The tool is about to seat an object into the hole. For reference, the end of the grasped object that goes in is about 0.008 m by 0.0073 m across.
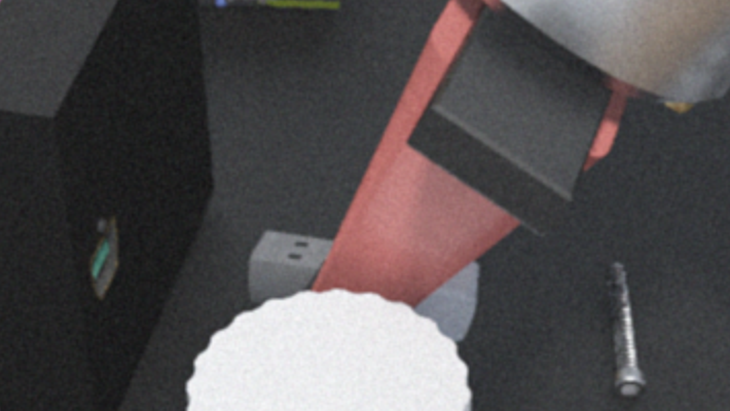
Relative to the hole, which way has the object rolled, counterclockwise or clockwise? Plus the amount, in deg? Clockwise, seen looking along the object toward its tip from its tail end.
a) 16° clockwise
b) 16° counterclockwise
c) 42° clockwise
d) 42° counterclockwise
a
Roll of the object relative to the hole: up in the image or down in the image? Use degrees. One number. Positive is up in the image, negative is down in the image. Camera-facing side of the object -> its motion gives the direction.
16
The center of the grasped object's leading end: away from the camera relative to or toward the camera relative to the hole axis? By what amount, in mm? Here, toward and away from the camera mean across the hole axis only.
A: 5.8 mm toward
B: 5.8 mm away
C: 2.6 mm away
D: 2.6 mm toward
D
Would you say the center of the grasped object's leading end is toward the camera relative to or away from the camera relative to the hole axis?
Toward
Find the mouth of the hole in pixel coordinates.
x=105, y=261
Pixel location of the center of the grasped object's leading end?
x=256, y=268
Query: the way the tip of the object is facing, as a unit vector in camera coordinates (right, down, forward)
[-0.97, -0.14, 0.17]
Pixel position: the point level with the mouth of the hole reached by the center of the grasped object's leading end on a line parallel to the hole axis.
x=103, y=242
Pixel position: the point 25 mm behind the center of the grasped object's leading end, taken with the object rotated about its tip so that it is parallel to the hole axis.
x=437, y=298
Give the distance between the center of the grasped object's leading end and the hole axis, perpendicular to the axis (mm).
3.6 mm
